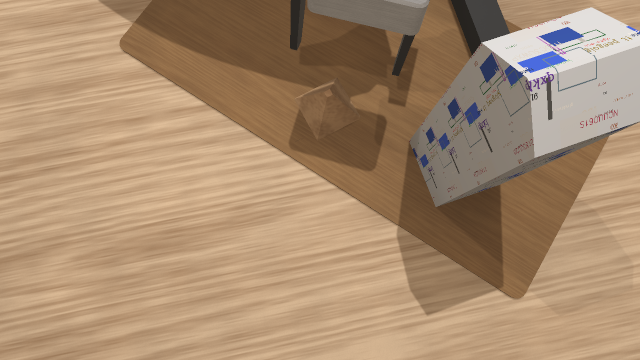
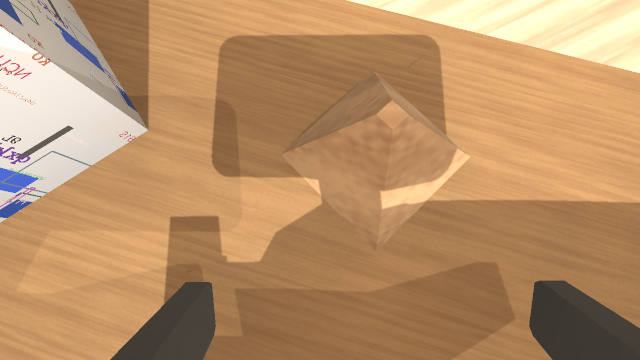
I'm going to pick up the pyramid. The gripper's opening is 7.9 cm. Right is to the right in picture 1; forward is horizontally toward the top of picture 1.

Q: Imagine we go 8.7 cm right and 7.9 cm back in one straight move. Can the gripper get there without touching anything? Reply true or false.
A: false
